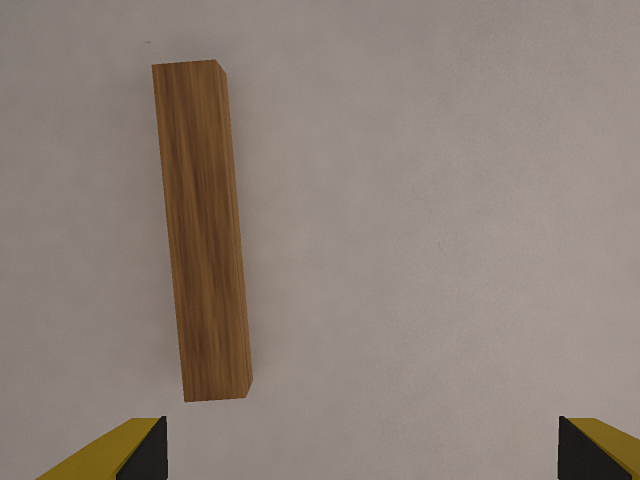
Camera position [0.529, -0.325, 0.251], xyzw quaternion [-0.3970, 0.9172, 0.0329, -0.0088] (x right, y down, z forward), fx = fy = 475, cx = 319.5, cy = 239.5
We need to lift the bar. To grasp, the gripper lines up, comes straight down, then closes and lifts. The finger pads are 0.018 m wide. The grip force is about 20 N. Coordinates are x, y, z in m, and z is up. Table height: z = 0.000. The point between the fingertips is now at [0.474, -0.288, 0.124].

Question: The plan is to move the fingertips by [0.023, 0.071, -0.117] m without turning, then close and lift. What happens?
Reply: It's held firmly, and lifts cleanly.

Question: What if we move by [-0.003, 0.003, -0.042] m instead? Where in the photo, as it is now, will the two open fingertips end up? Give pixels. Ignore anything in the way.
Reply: [204, 400] and [499, 400]

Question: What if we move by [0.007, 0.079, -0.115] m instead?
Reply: [124, 426] and [328, 426]

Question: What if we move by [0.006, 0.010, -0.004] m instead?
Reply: [133, 448] and [512, 448]

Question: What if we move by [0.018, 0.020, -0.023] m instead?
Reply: [109, 413] and [440, 413]

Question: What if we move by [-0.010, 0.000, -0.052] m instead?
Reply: [230, 396] and [508, 396]
